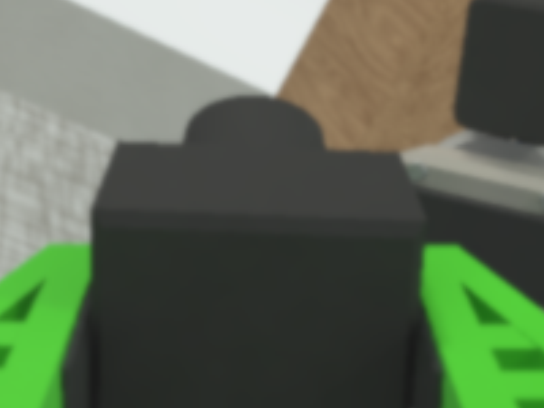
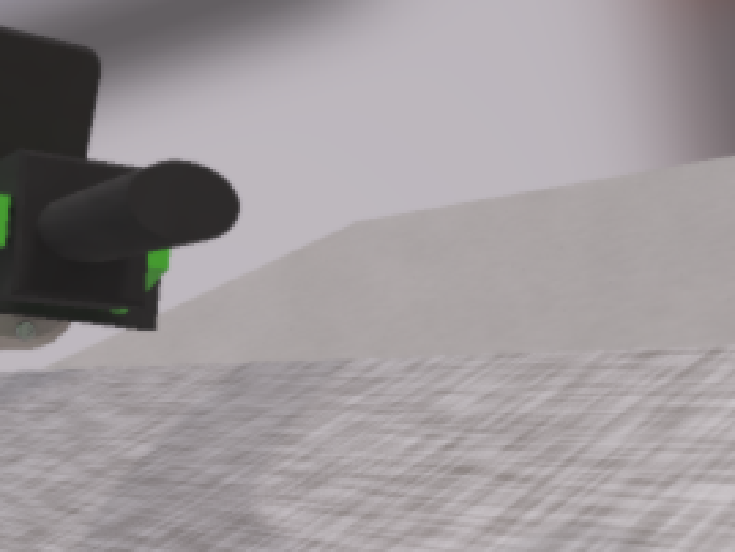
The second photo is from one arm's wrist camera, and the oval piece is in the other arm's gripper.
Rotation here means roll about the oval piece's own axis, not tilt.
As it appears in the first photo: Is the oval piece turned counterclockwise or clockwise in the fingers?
clockwise
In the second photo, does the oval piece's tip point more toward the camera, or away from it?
toward
